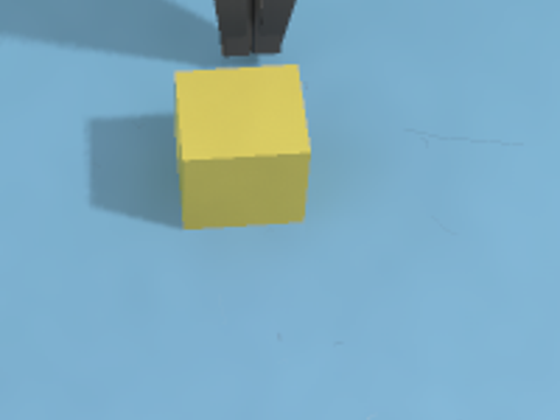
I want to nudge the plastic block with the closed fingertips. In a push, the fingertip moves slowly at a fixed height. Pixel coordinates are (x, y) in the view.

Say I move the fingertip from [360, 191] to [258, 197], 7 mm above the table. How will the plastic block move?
It slides, and turns clockwise by about 15° (seen from above).
